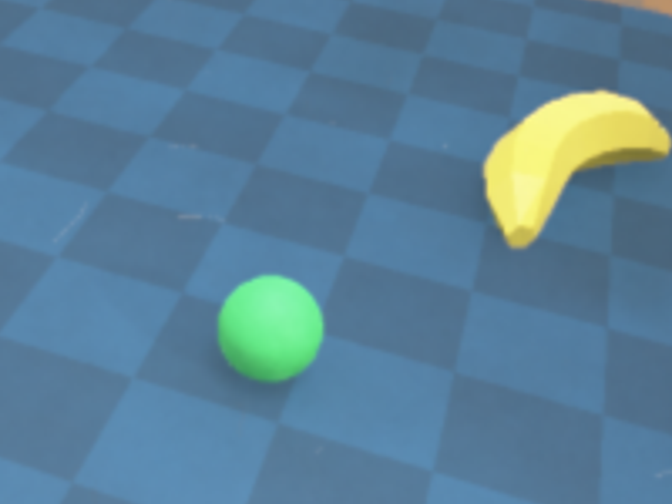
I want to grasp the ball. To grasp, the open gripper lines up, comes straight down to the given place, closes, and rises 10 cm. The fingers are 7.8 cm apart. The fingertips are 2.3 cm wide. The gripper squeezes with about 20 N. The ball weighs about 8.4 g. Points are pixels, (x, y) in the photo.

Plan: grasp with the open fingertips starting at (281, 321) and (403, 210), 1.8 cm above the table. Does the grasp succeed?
No.
